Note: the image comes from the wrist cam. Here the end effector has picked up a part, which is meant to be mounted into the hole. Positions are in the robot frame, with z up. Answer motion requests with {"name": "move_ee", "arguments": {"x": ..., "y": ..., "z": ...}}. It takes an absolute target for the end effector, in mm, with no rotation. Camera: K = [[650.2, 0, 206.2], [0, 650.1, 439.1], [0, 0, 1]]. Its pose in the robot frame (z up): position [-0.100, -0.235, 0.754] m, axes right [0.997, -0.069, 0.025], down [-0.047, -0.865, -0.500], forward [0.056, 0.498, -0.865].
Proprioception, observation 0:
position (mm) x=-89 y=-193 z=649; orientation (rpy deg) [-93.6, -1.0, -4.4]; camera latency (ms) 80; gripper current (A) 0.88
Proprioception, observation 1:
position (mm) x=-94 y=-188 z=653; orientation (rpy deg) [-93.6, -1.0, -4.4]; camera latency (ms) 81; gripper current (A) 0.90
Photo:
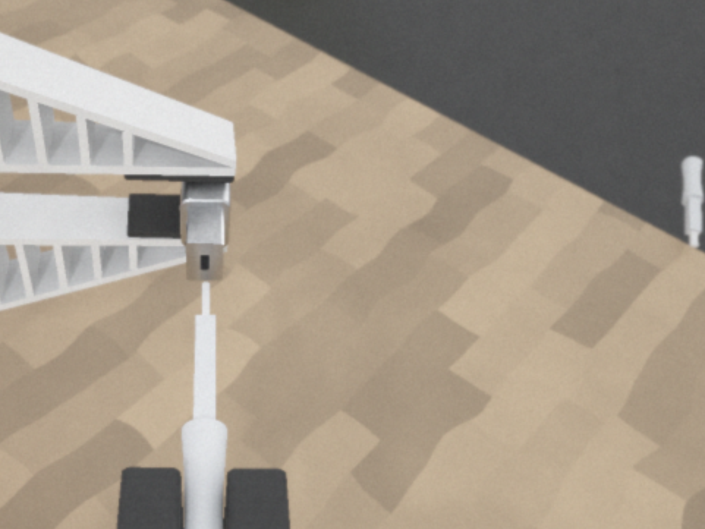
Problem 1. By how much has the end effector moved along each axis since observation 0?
x=-5 y=5 z=4
